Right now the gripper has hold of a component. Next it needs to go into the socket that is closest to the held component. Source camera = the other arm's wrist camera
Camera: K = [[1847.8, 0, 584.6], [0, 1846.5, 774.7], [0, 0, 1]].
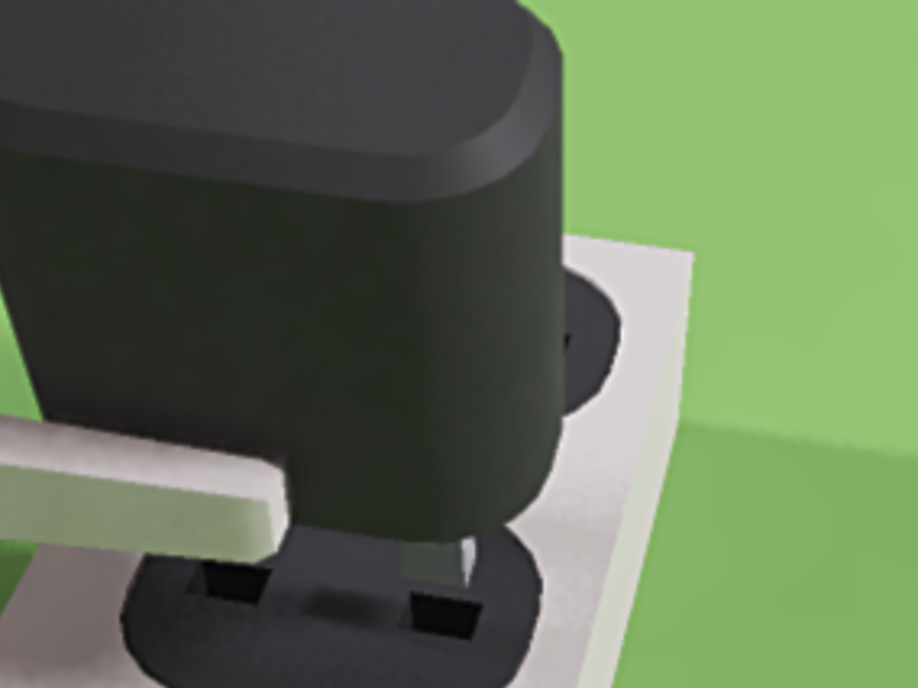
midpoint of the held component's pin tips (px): [329, 553]
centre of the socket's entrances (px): [334, 598]
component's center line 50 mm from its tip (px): [259, 120]
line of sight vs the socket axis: 45.0°
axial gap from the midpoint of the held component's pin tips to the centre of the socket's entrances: 6 mm
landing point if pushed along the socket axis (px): [334, 598]
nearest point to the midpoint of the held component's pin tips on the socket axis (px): [329, 552]
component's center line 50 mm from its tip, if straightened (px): [282, 82]
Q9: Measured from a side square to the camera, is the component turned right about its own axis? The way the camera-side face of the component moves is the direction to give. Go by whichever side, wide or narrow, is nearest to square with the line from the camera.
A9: no
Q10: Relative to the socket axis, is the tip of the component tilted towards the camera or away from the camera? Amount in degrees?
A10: away, 5.6°
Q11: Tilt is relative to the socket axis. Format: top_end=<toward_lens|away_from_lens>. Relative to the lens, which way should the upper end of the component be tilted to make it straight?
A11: top_end=away_from_lens
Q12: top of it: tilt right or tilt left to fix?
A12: right
